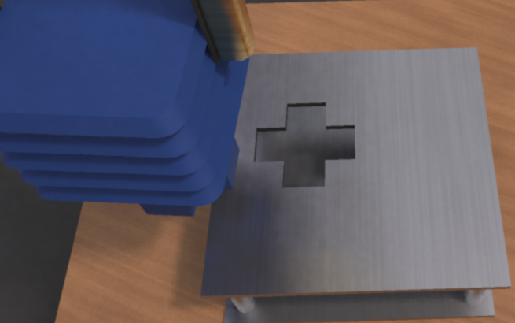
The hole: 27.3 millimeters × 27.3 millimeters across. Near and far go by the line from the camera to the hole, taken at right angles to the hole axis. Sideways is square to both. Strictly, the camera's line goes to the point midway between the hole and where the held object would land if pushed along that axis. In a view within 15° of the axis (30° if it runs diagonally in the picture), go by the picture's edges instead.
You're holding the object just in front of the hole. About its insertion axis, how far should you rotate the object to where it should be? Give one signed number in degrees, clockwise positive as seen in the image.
-5°
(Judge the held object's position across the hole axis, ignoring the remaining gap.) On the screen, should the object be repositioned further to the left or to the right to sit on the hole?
It should be repositioned further to the right.
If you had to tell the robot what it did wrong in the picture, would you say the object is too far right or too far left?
I'd say it's too far left.
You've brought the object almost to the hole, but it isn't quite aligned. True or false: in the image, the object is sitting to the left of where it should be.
True
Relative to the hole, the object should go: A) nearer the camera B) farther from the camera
B
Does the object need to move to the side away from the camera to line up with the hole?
Yes
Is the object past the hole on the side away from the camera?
No
